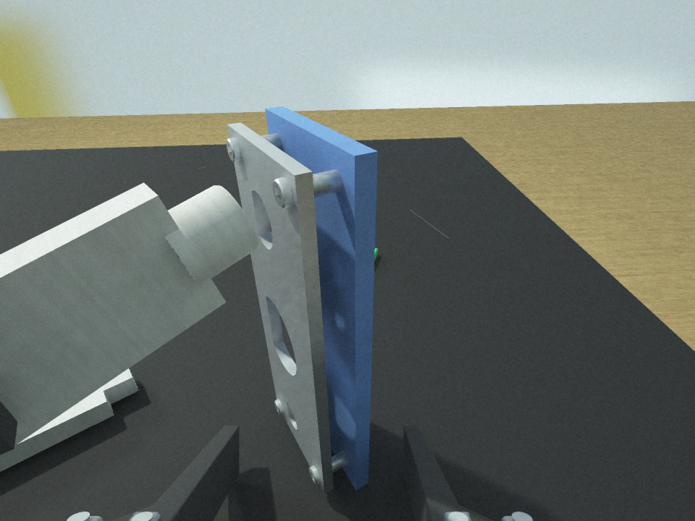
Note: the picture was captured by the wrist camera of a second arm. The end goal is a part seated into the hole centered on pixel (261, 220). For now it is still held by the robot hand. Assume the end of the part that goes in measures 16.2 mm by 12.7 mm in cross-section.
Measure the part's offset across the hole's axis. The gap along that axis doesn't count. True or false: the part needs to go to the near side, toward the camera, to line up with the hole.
False
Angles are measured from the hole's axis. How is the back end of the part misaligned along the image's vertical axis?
Tilted down
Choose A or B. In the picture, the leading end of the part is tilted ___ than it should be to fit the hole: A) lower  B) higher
B
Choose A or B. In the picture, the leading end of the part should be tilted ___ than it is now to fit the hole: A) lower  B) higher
A
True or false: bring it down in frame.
True
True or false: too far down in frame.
False
